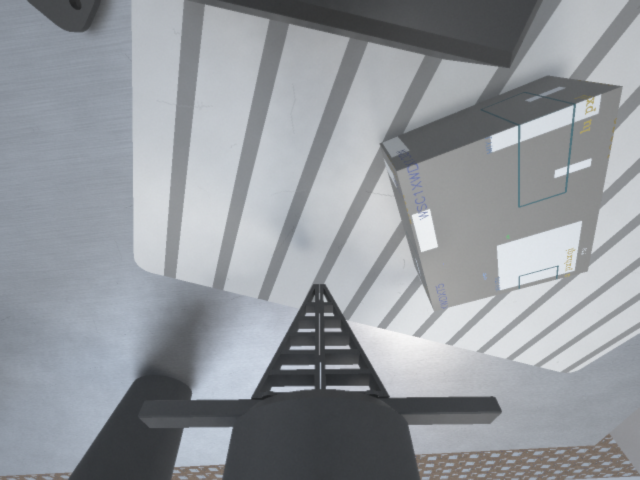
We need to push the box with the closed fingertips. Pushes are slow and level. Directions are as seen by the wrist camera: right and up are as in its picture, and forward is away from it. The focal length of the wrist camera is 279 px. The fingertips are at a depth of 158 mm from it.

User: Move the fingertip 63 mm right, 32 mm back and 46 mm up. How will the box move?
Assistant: It slides, and turns clockwise by about 15° (seen from above).

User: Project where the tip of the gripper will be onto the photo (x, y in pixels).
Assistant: [458, 196]

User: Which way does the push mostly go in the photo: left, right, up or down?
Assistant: right

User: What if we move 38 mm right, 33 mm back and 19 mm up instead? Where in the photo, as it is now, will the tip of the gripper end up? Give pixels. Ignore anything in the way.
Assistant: [404, 257]

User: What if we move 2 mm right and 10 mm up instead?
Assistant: [323, 270]
